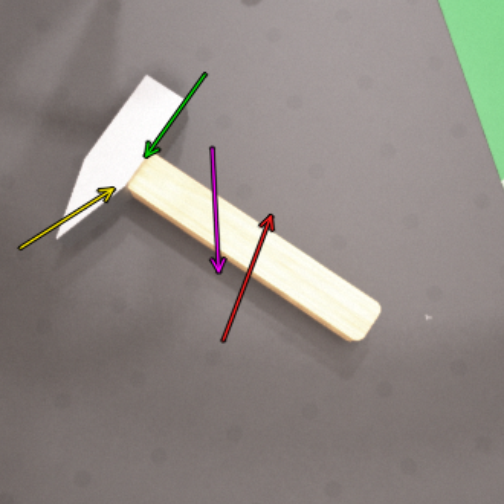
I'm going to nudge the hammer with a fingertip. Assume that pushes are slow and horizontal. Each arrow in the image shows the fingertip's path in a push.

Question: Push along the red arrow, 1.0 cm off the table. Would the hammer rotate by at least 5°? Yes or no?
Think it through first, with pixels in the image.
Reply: The push goes from (223, 340) to (270, 216).
In the image, it goes mostly up.
The center of mass is at (137, 163).
The push's line passes right of the center of mass.
Pushing up, right of the center of mass, turns it counterclockwise.
Answer: Yes
